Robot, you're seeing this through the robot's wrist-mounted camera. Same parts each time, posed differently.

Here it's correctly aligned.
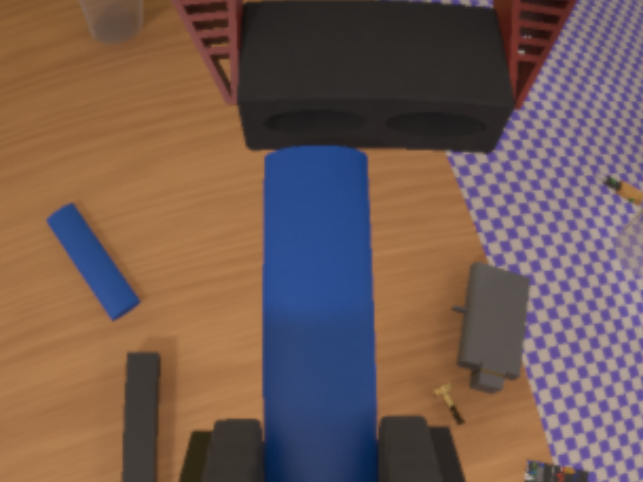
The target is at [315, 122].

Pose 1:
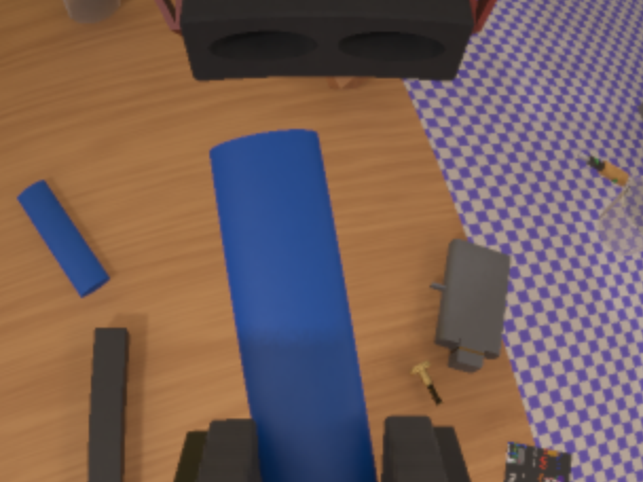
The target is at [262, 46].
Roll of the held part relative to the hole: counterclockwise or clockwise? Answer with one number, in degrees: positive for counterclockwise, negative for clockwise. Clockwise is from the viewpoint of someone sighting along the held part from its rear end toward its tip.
1

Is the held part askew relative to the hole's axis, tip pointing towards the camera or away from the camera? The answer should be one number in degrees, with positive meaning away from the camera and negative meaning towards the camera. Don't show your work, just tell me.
-7

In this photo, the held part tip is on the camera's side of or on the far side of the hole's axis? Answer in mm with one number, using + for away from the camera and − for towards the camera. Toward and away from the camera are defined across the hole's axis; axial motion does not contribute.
4.4

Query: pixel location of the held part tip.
[263, 142]

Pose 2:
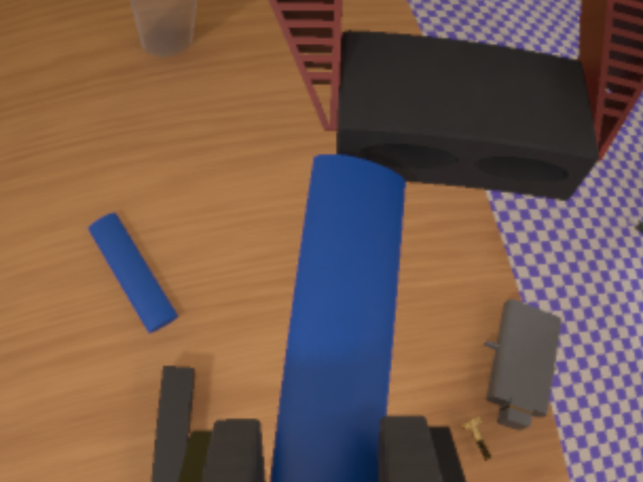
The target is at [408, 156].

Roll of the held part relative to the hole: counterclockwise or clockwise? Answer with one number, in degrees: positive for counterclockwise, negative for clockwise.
-19

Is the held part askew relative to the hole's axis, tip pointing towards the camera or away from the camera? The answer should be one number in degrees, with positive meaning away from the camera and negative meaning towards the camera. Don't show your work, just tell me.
3

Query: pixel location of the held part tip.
[360, 171]

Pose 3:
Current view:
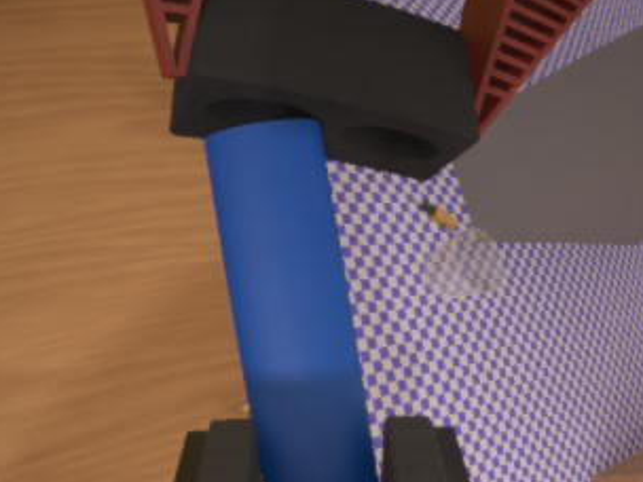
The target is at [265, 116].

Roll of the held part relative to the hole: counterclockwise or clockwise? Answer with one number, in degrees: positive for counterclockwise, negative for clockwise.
18

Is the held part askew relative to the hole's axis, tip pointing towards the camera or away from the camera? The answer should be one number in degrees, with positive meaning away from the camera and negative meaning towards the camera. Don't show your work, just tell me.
-14

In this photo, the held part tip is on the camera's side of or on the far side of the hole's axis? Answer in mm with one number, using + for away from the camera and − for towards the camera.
1.8

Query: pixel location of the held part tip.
[261, 130]

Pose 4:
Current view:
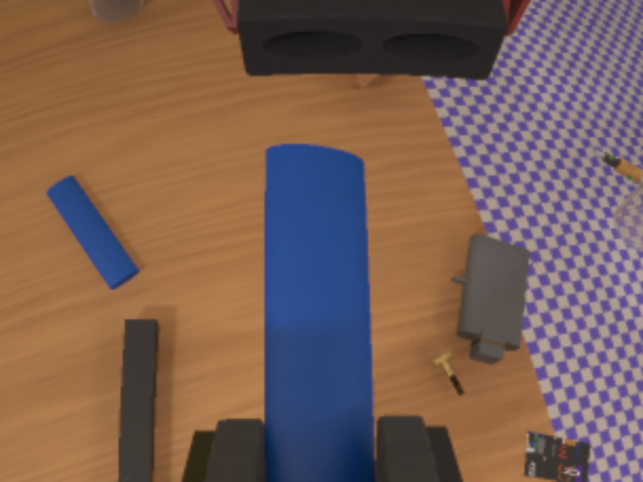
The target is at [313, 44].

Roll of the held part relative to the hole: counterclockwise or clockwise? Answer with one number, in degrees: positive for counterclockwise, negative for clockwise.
-19

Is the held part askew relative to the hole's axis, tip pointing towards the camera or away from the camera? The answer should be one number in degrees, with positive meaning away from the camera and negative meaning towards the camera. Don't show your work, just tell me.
0

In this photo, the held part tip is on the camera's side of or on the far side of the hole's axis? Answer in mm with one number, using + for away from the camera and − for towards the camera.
5.5

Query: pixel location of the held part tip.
[315, 156]

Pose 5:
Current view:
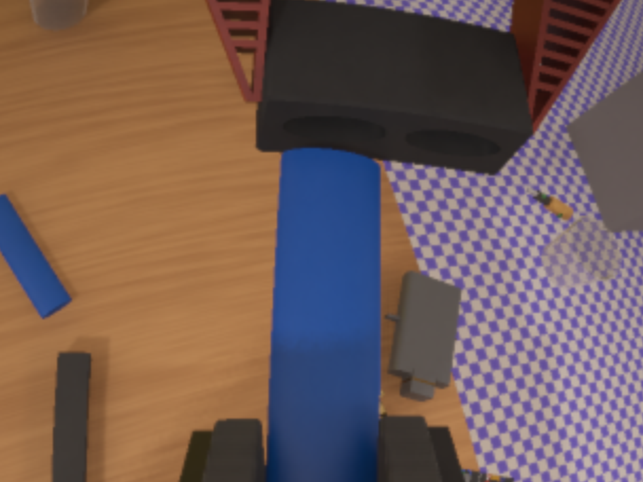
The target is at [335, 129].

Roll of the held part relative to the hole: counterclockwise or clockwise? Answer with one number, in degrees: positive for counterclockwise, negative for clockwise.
-2

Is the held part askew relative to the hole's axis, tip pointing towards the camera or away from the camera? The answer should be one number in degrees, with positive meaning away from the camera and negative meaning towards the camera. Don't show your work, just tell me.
2

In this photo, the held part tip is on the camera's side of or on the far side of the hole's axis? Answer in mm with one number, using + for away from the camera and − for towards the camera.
4.3

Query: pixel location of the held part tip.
[331, 161]

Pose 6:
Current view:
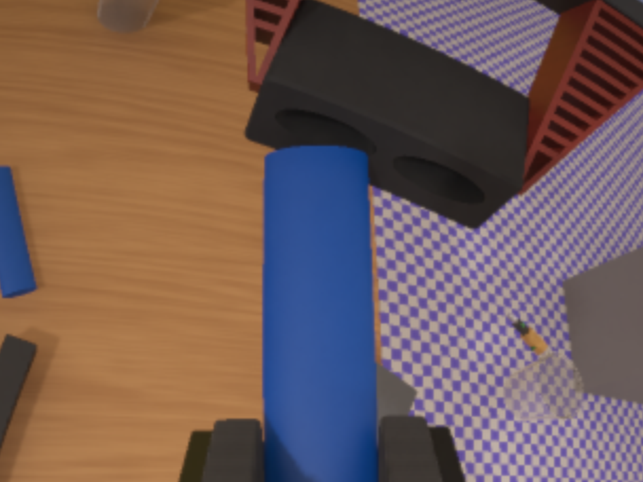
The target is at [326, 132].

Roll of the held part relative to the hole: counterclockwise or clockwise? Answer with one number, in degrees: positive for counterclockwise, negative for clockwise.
17

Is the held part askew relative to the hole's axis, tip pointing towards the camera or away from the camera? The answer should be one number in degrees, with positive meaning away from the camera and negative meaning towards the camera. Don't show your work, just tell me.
-7

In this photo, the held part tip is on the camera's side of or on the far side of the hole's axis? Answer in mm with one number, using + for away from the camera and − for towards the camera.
4.9

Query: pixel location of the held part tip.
[315, 156]

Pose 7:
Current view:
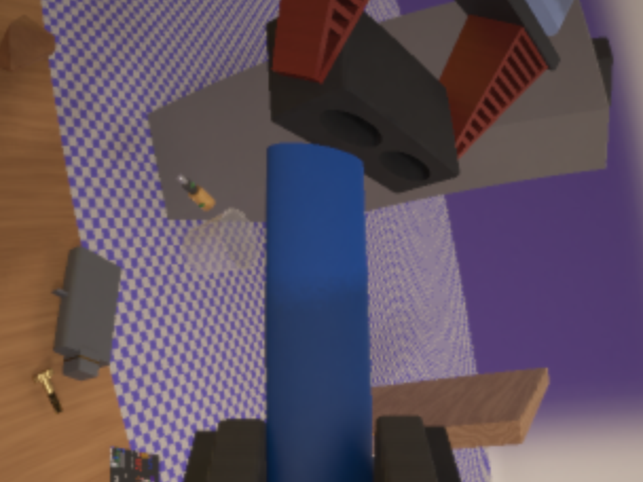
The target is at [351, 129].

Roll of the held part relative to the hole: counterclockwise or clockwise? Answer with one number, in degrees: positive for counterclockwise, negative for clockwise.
31

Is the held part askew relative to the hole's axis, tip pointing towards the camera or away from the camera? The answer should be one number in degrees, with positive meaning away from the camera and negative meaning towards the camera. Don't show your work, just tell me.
4

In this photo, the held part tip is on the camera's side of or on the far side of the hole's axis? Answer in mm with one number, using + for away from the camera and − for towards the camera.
-12.1

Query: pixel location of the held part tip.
[315, 156]
